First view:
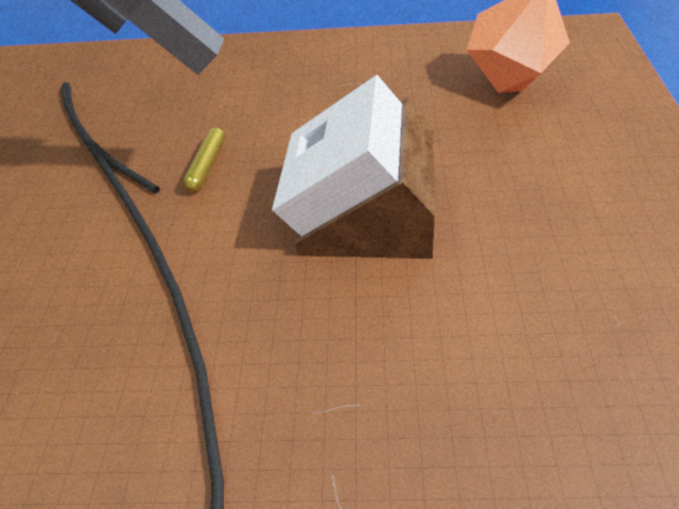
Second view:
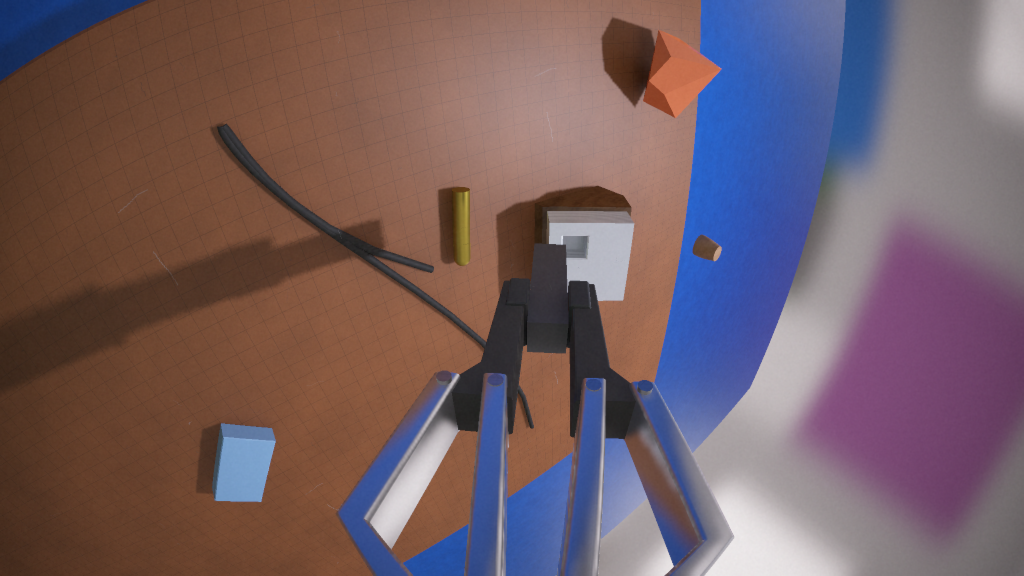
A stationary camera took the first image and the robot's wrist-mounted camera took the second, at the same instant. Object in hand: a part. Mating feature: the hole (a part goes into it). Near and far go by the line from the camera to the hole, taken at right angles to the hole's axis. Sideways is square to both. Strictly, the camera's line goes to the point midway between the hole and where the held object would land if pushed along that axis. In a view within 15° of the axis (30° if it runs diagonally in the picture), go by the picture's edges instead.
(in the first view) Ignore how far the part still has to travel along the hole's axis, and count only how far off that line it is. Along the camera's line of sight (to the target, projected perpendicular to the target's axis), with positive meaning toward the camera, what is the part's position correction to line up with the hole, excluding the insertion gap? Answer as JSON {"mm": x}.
{"mm": 29.0}

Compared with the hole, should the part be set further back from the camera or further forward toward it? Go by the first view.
Further forward

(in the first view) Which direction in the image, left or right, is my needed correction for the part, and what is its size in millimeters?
Right, 6.9 mm

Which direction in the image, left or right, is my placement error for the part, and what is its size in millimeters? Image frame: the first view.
Left, 6.9 mm

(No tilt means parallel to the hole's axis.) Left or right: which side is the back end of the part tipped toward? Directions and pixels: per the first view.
Left

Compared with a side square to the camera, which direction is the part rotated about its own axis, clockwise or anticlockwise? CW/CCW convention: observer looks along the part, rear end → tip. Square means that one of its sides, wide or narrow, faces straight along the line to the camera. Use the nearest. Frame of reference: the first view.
Clockwise
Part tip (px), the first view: (211, 56)
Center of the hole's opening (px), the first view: (312, 136)
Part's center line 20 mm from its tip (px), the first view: (174, 27)
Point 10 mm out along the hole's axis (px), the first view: (297, 121)
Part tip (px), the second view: (549, 257)
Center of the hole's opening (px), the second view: (574, 247)
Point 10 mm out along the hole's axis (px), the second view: (577, 255)
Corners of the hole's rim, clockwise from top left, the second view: (563, 236), (587, 236), (586, 258), (561, 258)
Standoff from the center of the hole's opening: 50.8 mm
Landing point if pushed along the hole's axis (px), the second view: (542, 215)
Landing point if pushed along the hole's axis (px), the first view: (286, 132)
